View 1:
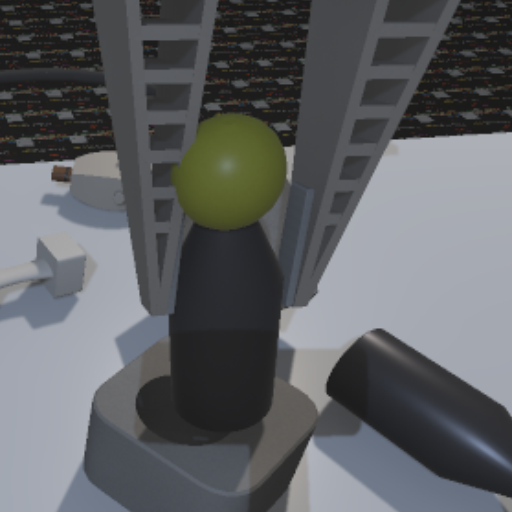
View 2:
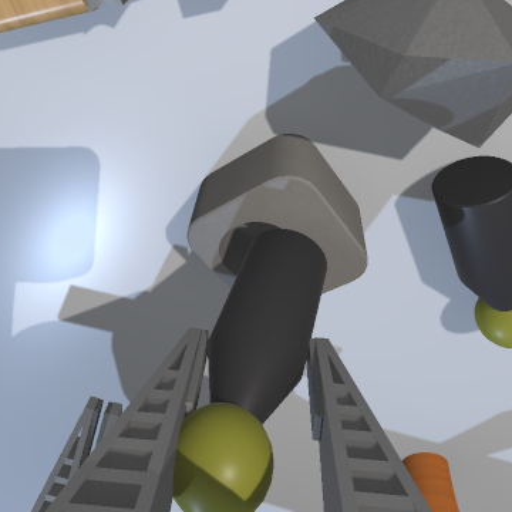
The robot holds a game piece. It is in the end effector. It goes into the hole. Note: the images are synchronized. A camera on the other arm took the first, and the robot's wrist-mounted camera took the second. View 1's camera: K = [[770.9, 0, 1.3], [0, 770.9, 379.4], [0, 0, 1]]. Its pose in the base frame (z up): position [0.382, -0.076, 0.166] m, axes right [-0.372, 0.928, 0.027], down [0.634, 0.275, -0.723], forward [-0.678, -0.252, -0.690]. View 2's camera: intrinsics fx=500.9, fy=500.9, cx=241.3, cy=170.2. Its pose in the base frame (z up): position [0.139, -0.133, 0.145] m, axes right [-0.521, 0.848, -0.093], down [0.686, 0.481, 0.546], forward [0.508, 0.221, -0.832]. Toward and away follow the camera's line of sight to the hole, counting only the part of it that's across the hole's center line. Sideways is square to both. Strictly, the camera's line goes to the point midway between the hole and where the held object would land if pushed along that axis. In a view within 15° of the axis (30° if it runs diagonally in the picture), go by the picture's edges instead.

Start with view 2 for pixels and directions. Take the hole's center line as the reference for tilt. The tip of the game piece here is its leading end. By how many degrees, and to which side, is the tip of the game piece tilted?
12° to the right

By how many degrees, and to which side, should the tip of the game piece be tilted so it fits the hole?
12° to the left

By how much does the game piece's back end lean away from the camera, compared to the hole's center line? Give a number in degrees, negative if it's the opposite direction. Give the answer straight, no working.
-1
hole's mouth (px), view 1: [185, 408]
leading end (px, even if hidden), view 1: [221, 396]
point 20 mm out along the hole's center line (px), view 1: [201, 350]
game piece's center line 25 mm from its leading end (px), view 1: [223, 323]
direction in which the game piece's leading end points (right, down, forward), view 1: [0.18, 0.70, 0.69]
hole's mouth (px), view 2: [258, 253]
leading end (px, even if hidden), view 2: [287, 259]
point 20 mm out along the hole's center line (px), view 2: [253, 300]
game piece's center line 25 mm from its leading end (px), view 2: [267, 319]
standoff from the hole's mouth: 3 mm
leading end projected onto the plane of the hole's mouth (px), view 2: [287, 254]
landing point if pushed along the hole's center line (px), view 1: [219, 404]

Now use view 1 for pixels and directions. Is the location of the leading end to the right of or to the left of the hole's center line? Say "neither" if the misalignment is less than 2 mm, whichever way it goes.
right

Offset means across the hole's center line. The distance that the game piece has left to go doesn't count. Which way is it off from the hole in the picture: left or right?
Right
